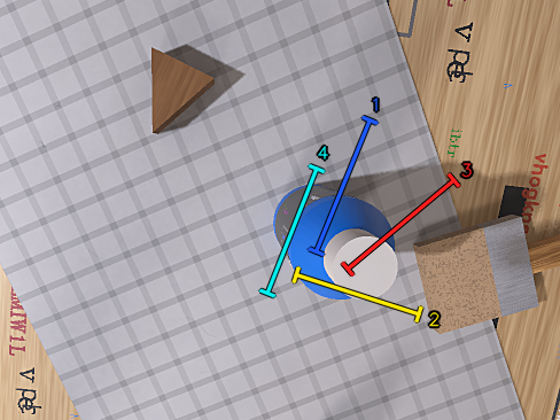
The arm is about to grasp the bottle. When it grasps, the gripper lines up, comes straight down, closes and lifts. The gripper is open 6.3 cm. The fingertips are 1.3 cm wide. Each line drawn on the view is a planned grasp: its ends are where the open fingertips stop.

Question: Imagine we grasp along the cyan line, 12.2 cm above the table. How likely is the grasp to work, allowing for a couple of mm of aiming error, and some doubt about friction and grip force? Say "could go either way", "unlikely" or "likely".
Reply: unlikely
